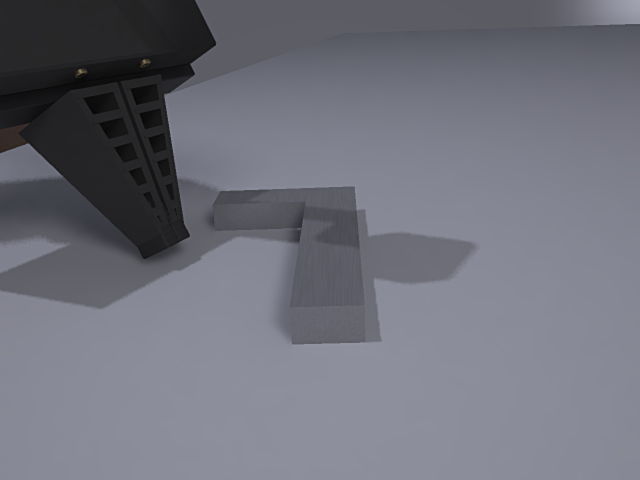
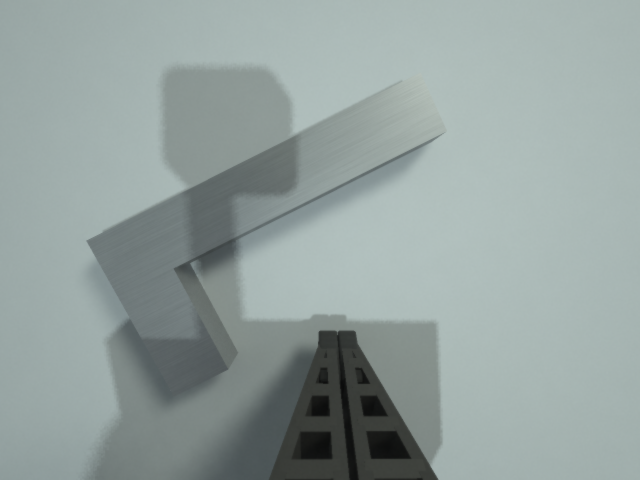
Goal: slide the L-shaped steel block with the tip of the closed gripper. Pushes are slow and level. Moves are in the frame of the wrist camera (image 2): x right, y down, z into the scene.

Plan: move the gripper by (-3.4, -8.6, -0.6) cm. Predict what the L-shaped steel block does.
It slides, and turns counterclockwise by about 30° (seen from above).

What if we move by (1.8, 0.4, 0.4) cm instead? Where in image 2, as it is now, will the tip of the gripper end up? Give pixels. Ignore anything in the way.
(377, 349)

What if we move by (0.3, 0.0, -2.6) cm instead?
(351, 377)
